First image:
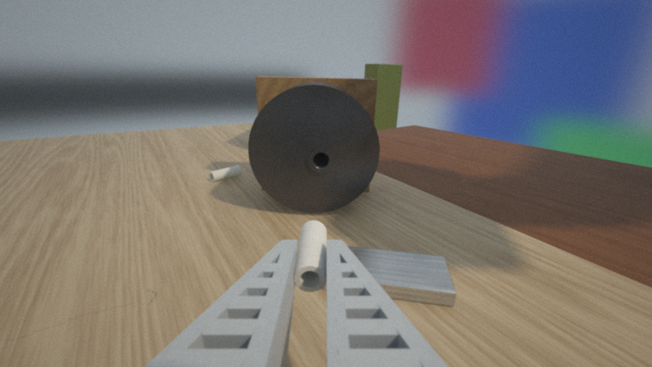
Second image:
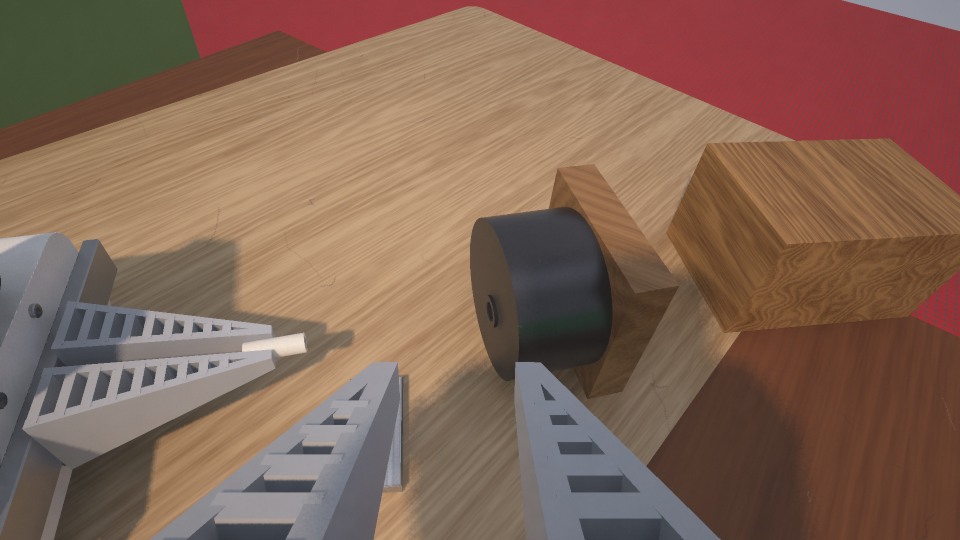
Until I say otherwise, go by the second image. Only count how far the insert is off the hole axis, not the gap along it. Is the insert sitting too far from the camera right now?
Yes
